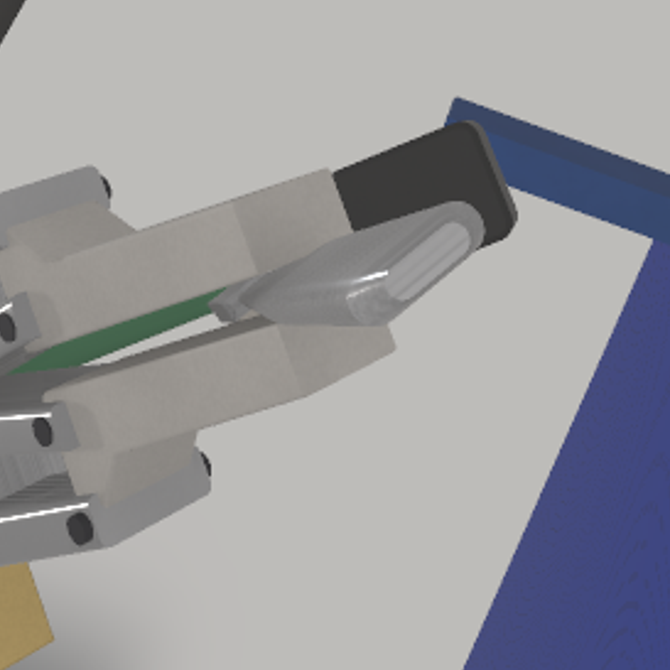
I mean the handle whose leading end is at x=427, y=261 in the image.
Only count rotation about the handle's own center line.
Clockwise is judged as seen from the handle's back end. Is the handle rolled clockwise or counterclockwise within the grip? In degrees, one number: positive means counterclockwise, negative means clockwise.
-17.0

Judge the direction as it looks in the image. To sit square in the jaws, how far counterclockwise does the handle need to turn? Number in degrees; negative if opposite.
-17.0
